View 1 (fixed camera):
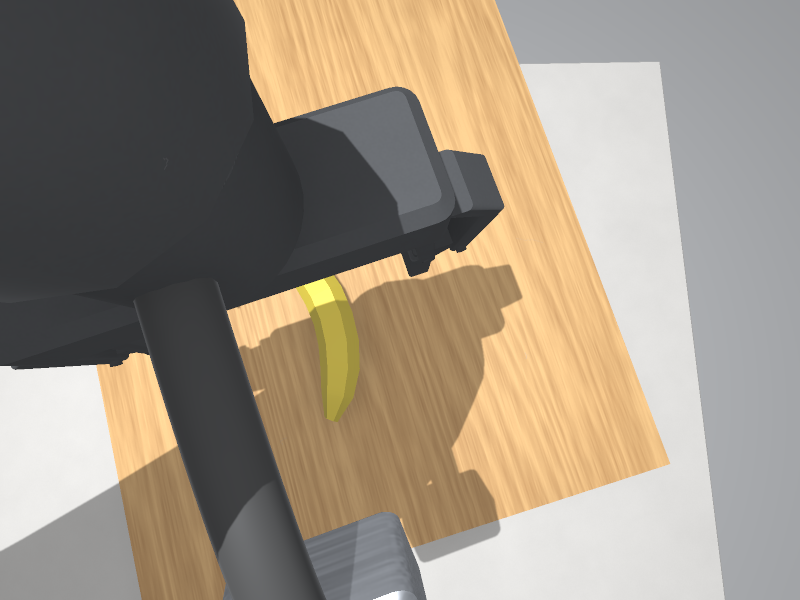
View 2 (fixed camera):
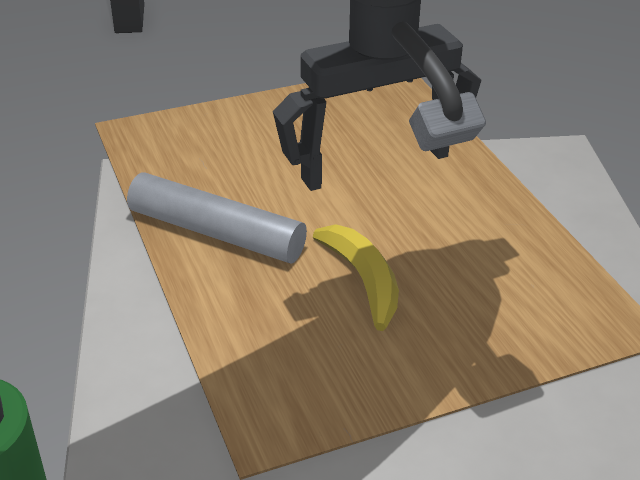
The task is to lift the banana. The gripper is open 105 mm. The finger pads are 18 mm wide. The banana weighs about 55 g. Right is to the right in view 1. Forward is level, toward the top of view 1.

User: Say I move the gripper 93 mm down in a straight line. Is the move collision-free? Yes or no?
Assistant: Yes
